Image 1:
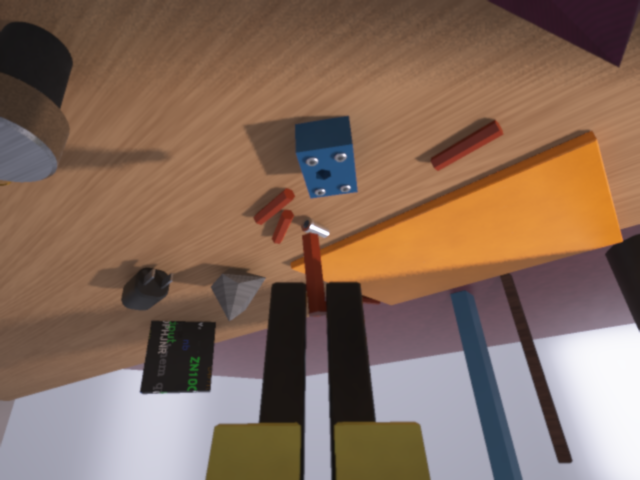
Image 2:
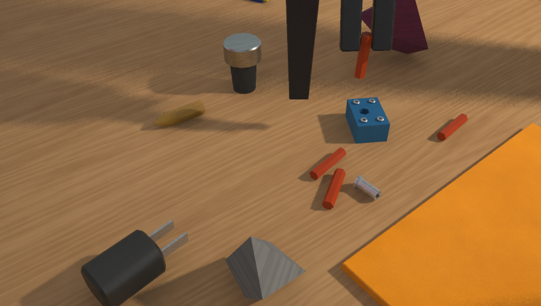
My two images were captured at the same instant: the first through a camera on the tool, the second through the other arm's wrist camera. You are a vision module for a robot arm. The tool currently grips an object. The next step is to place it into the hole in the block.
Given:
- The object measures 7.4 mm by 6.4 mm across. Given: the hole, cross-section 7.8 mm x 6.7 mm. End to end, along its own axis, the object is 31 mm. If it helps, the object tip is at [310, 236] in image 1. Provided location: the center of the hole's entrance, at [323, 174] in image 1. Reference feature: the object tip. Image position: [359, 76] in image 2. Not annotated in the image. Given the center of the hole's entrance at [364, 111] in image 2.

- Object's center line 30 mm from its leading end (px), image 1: [317, 311]
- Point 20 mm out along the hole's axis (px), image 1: [325, 214]
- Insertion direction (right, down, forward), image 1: [-0.05, -0.89, 0.46]
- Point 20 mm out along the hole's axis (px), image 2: [367, 87]
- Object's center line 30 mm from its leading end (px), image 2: [366, 35]
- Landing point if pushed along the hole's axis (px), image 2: [354, 111]
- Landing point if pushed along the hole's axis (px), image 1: [307, 176]
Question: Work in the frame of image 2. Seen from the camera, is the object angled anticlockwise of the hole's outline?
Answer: No
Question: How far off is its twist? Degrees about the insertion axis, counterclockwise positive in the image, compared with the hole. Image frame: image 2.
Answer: -10
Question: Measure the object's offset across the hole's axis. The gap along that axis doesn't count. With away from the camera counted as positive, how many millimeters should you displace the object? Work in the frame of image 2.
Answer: 1.8 mm
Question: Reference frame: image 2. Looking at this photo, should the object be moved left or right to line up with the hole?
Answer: It should be moved right.
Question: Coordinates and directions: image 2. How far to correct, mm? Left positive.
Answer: -6.6 mm
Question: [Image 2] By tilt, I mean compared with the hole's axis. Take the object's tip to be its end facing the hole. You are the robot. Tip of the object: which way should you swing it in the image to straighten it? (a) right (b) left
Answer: a
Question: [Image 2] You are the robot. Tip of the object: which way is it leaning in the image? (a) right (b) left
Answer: b
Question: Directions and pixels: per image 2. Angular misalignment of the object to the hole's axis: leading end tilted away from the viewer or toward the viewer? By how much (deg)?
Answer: Away, 1°
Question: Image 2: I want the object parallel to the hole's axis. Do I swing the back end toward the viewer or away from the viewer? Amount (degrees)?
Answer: Away, 1°
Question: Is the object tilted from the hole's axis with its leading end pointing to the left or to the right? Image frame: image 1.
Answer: Left
